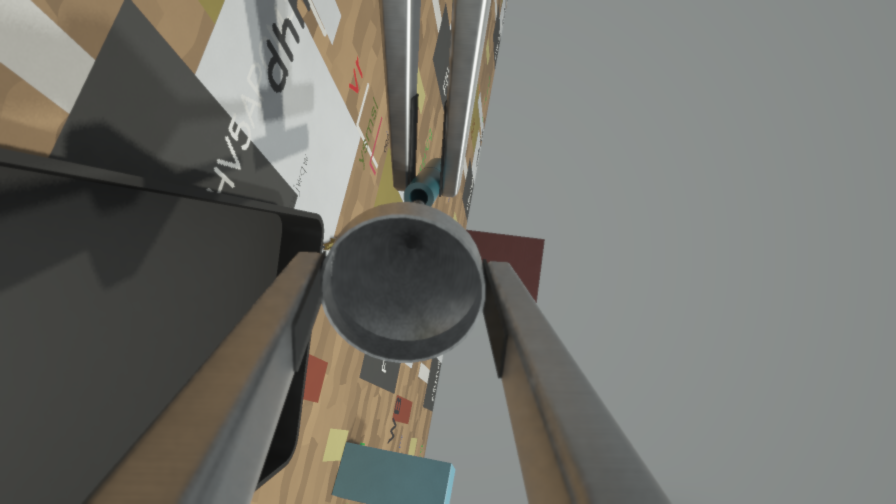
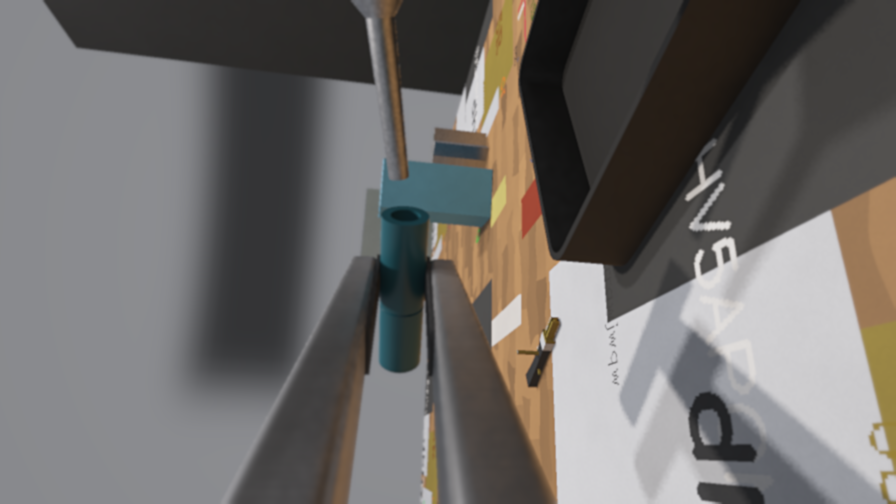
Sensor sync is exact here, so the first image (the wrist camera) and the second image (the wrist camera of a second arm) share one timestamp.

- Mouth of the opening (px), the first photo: (418, 197)
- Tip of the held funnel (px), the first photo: (418, 206)
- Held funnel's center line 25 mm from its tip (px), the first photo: (414, 229)
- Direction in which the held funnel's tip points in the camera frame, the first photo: [0.01, -0.39, 0.92]
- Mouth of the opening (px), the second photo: (405, 215)
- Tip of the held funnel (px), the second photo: (399, 177)
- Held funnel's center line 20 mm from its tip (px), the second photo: (389, 95)
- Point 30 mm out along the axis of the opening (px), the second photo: (410, 96)
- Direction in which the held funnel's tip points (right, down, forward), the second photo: [0.07, 0.88, 0.47]
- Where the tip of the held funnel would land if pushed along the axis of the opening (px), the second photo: (397, 214)
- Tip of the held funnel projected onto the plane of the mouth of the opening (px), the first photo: (423, 199)
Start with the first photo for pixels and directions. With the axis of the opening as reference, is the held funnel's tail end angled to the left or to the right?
Right
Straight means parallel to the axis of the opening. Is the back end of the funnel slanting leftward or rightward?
It slants rightward.
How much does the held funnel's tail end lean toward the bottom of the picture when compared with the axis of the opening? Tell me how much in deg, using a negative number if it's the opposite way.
+1
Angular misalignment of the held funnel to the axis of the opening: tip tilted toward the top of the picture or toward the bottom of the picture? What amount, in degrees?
Up, 1°
